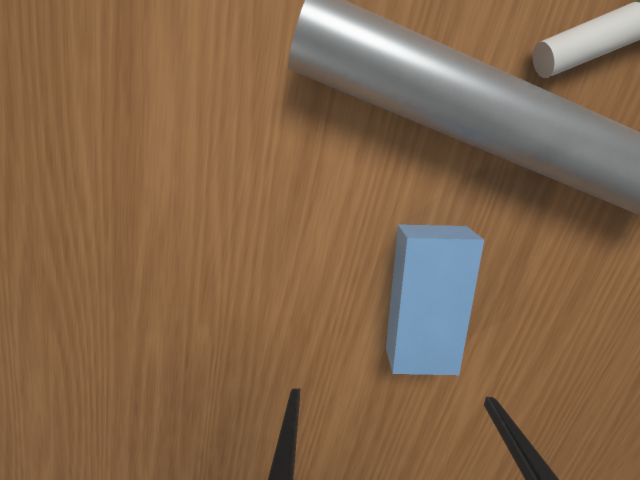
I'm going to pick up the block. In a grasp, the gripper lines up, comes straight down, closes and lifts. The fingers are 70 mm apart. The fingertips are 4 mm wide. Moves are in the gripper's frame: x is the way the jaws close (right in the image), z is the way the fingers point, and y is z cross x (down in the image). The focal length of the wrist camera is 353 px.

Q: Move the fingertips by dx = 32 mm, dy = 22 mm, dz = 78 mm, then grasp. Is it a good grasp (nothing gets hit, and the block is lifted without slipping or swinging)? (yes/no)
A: yes
